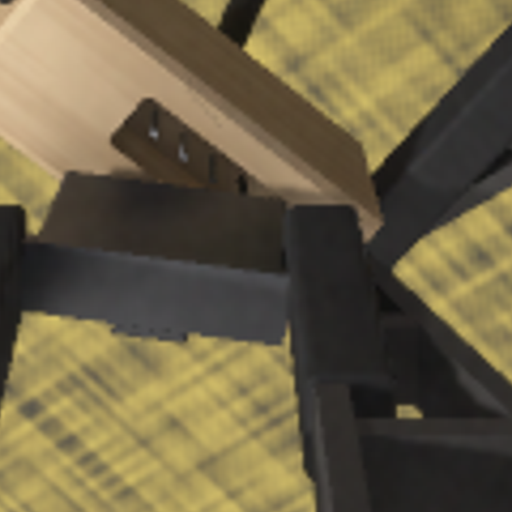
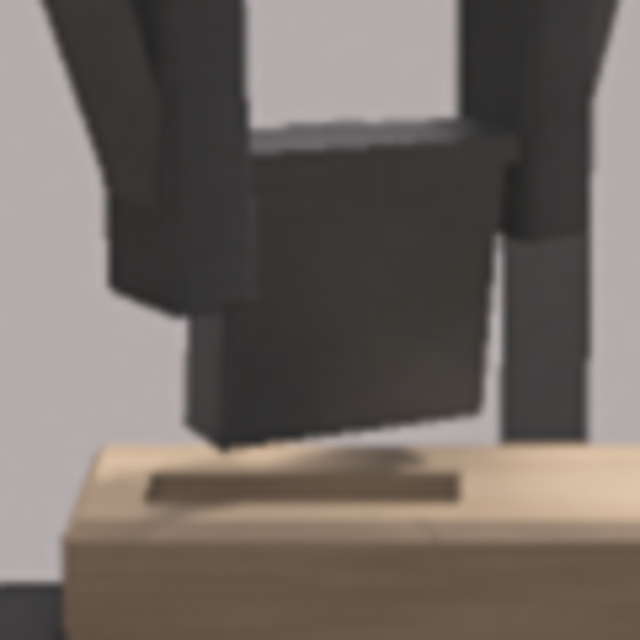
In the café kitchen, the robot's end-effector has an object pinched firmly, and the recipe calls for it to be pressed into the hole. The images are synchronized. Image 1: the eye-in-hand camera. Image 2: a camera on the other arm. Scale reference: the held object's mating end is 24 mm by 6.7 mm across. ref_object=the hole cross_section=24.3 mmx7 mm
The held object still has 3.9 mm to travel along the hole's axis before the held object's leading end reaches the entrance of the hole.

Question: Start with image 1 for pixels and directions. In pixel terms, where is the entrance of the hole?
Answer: [214, 185]
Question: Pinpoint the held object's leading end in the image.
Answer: [172, 213]
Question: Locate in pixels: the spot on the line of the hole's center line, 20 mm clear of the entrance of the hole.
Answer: [215, 258]
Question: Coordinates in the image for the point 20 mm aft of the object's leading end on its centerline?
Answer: [157, 282]
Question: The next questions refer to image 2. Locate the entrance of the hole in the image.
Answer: [304, 486]
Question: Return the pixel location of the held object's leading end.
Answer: [335, 421]
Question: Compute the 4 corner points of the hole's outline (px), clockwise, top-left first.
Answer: [152, 470], [460, 470], [462, 503], [141, 503]
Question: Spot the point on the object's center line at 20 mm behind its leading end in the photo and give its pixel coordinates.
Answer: [352, 172]
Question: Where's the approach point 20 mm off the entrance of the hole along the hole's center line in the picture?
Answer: [298, 235]
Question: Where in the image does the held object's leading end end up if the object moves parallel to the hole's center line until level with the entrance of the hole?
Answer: [336, 467]
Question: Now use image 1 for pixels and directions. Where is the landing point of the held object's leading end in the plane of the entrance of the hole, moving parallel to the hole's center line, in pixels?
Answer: [173, 200]
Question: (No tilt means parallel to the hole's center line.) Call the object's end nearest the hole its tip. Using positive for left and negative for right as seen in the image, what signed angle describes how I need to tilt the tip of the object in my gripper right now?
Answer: 3.4°
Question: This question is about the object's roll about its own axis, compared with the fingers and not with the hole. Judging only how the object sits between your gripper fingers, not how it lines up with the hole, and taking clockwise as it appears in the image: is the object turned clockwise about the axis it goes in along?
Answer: Yes
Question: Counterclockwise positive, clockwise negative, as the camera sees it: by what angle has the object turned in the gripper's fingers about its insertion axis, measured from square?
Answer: -6.8°
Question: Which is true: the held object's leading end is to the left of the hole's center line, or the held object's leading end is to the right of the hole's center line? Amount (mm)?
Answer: Left, 4 mm
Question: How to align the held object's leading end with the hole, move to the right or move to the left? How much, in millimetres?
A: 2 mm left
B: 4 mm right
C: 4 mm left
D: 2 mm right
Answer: B
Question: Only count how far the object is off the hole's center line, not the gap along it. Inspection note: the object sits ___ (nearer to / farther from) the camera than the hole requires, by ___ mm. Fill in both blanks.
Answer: Farther from, 2 mm
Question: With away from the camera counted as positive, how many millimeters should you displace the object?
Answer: -2 mm
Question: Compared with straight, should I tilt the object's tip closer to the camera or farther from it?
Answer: Closer to the camera.
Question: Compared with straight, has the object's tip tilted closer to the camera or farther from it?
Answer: Farther from the camera.
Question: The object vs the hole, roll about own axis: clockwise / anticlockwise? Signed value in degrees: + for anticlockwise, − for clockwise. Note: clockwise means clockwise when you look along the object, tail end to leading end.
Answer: 32.3
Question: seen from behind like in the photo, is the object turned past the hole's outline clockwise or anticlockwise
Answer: anticlockwise
